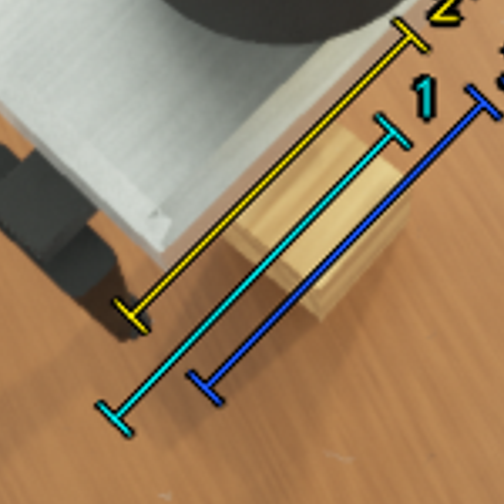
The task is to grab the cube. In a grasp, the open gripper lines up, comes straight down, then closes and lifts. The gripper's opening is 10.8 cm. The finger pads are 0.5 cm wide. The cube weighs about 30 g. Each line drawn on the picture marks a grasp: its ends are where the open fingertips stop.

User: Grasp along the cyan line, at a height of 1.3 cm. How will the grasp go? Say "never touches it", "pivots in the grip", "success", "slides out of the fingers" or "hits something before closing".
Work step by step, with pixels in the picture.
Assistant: Open fingertips: (114, 419) and (393, 131)
Way in: clear.
The fingers overlap it by 2.3 cm from their tips.
Width at the pads: 3.6 cm
Once gripped, the pads press on it head-on.
Weight: about 30 g
Center of mass: (313, 210), 0.1 cm horizontally from the middle of where it's gripped
The pads can hold that.
Answer: success
